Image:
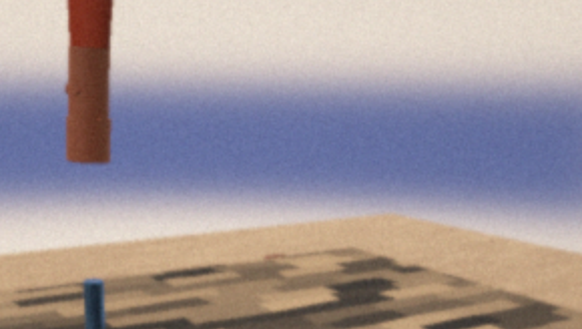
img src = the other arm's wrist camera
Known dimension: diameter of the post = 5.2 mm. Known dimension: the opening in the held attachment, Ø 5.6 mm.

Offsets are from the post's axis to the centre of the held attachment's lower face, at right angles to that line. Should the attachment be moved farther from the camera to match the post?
Yes
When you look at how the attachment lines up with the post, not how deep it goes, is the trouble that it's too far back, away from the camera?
No
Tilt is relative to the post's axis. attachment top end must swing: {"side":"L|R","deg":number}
{"side":"L","deg":3}
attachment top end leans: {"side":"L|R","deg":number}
{"side":"R","deg":3}
